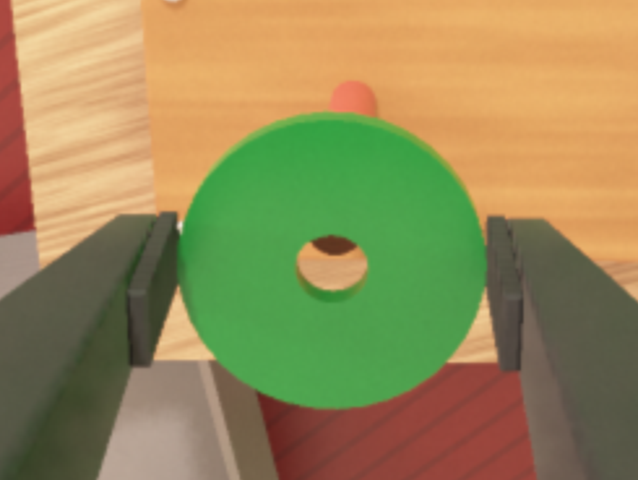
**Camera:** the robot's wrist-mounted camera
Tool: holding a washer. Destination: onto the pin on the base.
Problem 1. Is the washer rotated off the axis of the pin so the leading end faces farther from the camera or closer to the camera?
Farther

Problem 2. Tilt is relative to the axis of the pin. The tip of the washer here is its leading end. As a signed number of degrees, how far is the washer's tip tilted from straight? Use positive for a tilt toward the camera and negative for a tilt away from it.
-4°

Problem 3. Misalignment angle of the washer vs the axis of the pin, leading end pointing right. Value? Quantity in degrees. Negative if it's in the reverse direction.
-1

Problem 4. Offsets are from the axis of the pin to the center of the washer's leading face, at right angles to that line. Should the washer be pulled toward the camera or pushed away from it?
pulled

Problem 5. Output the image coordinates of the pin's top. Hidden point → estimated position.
(334,229)

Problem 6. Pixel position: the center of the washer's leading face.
(332,257)

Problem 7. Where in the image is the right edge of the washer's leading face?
(482,277)

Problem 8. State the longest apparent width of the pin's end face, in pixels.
57 px

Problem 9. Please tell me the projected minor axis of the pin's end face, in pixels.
52 px

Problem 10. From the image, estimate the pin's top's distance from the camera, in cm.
19.5 cm

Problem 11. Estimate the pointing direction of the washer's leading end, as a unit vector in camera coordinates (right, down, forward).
[0.00, -0.33, 0.94]

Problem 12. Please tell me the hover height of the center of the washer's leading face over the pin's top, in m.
0.007 m

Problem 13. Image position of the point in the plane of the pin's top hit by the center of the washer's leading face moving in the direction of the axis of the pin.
(336,234)
